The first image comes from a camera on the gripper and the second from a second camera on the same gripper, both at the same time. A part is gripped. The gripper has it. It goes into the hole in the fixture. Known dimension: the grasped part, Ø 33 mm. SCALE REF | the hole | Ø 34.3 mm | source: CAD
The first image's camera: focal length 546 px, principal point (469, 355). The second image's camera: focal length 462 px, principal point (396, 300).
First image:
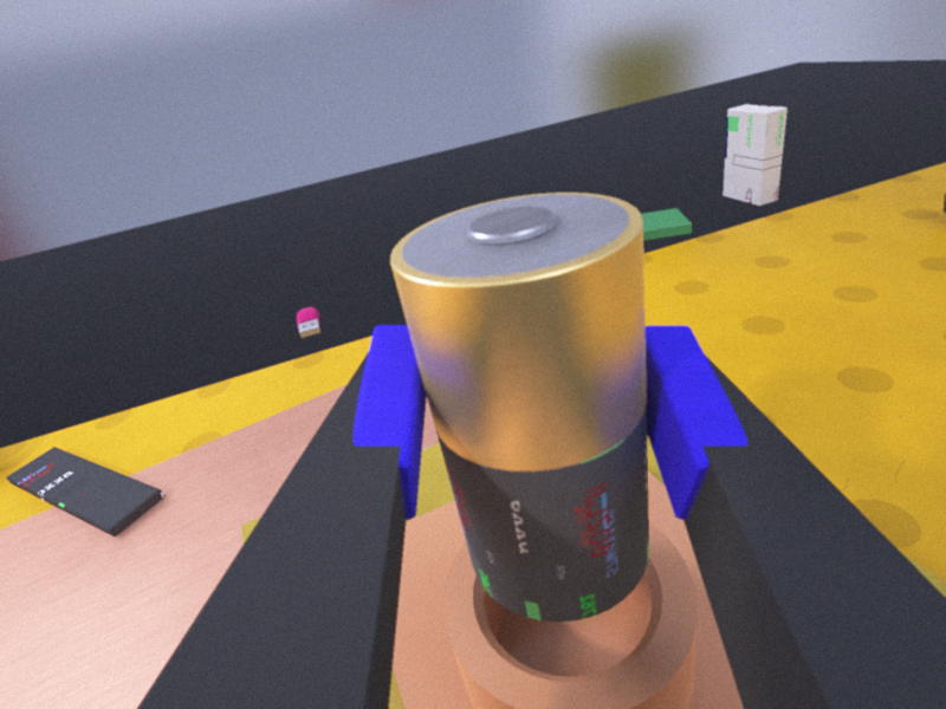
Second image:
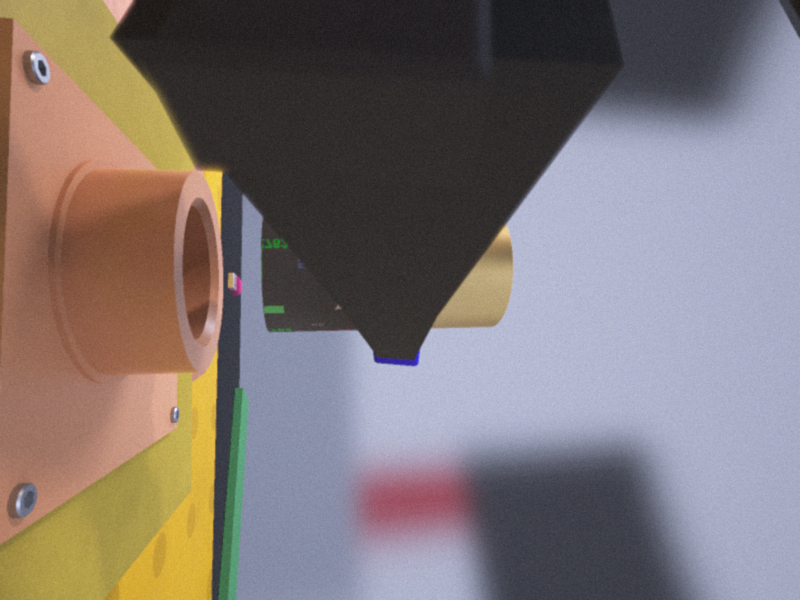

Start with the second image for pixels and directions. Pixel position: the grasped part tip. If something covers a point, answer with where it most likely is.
(267, 268)
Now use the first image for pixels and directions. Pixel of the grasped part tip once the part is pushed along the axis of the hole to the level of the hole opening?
(564, 594)
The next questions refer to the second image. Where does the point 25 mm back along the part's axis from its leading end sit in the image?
(363, 268)
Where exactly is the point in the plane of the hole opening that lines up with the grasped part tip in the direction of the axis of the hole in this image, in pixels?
(202, 268)
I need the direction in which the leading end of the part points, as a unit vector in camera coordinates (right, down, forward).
[-0.98, 0.01, -0.17]
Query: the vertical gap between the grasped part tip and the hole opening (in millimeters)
16
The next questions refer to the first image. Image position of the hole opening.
(564, 586)
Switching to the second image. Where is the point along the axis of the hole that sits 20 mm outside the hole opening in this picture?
(283, 272)
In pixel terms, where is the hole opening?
(203, 273)
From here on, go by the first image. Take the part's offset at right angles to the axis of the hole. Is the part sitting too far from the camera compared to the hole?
No
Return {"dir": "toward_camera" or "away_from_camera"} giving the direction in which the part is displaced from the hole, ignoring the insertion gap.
{"dir": "toward_camera"}
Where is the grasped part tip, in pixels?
(557, 541)
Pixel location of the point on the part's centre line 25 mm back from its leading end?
(542, 439)
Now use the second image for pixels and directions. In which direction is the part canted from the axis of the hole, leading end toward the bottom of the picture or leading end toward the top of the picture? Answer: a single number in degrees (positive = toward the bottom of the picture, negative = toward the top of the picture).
0
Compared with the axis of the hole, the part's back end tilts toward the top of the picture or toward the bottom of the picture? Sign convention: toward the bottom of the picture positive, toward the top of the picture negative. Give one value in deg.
0
